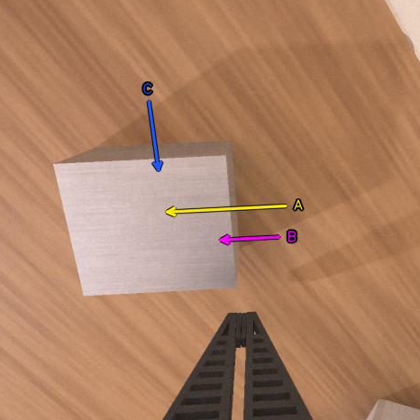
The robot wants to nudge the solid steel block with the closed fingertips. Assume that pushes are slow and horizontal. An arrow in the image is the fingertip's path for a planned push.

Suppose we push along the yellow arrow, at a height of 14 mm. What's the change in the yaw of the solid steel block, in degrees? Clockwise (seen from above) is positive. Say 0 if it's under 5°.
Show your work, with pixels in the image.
The push goes from [285, 205] to [167, 212].
In the image, it goes mostly left.
The center of mass is at [162, 213].
The push's line passes through the center of mass.
Pushing left, through the center of mass, slides it with almost no turn.
Answer: 0
